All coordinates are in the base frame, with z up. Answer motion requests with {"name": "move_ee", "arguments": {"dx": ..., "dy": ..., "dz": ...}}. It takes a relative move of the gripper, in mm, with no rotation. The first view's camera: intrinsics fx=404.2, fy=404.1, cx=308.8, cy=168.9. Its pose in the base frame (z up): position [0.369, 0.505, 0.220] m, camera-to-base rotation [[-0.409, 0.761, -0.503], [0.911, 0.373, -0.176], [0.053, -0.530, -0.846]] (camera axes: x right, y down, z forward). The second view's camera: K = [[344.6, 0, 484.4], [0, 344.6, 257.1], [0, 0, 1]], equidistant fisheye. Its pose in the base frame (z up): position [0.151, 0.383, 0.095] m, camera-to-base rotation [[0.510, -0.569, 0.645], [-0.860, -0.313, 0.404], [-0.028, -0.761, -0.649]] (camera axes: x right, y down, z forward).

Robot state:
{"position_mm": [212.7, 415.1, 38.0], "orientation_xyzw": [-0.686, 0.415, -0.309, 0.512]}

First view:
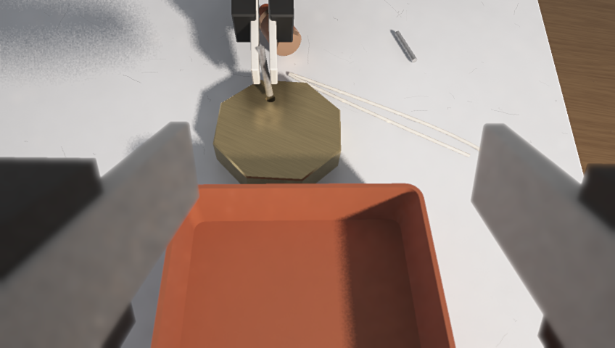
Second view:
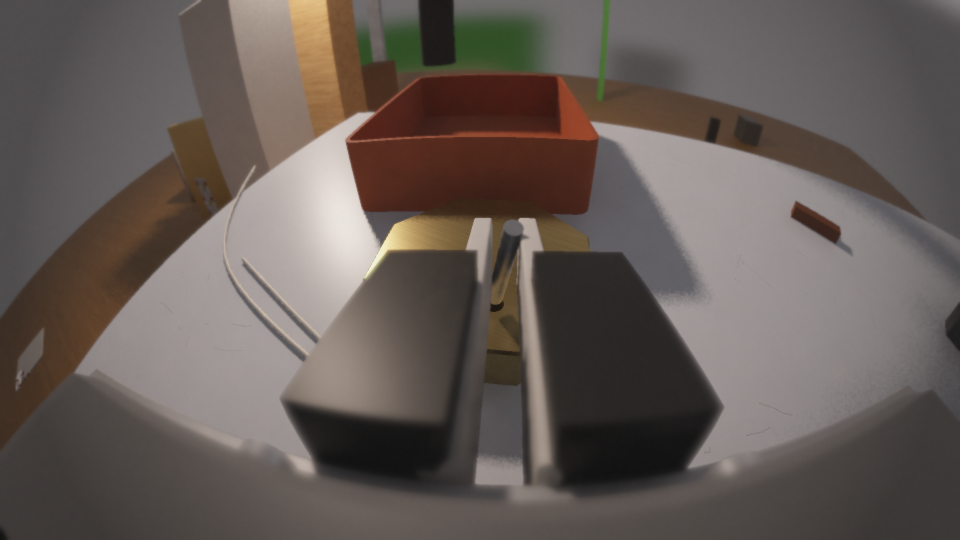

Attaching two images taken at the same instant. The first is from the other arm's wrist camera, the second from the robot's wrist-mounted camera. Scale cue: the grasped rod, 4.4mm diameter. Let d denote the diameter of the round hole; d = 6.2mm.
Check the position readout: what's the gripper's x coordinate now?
212.7
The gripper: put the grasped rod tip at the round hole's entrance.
{"name": "move_ee", "arguments": {"dx": 0.2, "dy": 0.6, "dz": -3.3}}
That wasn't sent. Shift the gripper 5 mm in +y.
{"name": "move_ee", "arguments": {"dx": 0.0, "dy": 5.0, "dz": 0.0}}
